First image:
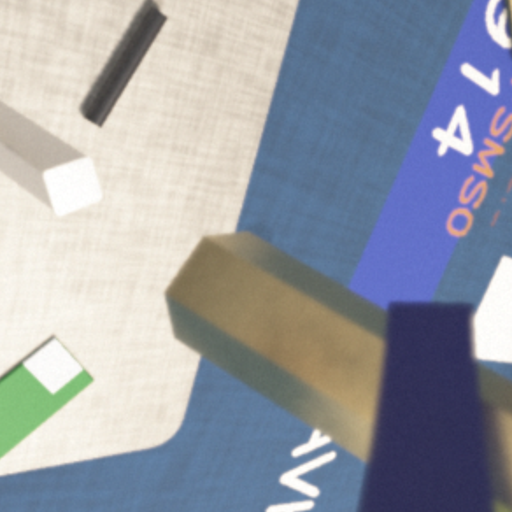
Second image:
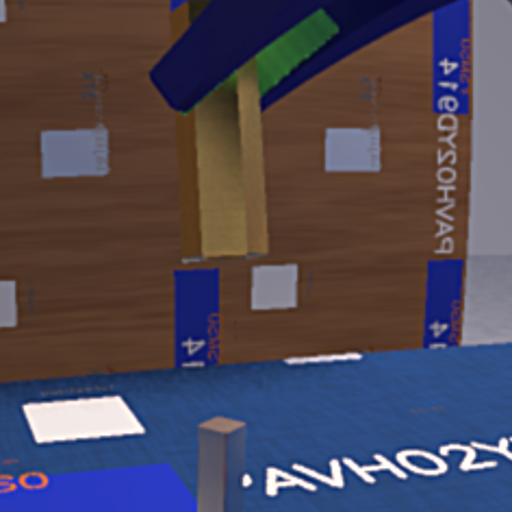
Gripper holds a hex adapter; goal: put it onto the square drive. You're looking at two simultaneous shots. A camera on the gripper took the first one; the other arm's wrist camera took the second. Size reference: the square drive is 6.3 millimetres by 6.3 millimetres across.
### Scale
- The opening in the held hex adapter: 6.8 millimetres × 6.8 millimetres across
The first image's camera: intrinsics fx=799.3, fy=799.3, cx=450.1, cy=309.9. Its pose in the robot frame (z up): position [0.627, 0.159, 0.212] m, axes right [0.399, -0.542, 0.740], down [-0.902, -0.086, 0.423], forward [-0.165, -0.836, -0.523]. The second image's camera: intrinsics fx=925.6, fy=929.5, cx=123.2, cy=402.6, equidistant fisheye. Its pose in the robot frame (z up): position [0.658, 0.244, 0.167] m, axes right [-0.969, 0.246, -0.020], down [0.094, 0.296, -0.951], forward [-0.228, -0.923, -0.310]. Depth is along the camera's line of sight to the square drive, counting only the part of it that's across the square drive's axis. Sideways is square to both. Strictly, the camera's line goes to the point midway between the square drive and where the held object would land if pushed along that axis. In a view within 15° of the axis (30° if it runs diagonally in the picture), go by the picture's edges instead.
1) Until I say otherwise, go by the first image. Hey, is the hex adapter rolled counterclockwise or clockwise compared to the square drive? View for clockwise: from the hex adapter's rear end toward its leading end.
Counterclockwise
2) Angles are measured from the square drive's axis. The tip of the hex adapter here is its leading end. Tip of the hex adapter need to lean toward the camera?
No
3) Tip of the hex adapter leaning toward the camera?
Yes
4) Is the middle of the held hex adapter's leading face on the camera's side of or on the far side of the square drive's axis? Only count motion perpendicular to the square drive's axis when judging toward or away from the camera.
Far side
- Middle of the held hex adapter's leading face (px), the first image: (209, 282)
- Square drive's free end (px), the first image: (74, 186)
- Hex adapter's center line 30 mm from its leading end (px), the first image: (426, 414)
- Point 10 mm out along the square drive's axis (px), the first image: (113, 213)
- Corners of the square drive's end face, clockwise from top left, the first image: (43, 172), (90, 156), (102, 198), (57, 216)
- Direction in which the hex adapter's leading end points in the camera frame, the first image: [-0.83, -0.46, 0.31]
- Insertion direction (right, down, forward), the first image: [-0.74, -0.42, 0.52]
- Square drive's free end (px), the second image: (222, 424)
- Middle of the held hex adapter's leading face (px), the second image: (225, 257)
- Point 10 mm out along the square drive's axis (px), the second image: (222, 369)
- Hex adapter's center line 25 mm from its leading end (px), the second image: (217, 113)
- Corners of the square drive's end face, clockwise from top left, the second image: (197, 425), (217, 416), (247, 423), (226, 433)
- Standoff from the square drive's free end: 29.3 mm
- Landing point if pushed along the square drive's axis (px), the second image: (223, 421)
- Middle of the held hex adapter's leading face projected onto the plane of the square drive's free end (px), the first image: (81, 193)
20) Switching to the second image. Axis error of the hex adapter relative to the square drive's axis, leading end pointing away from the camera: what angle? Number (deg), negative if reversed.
-13.4
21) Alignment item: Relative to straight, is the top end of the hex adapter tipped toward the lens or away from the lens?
The top end is tipped 13.4° away from the lens.
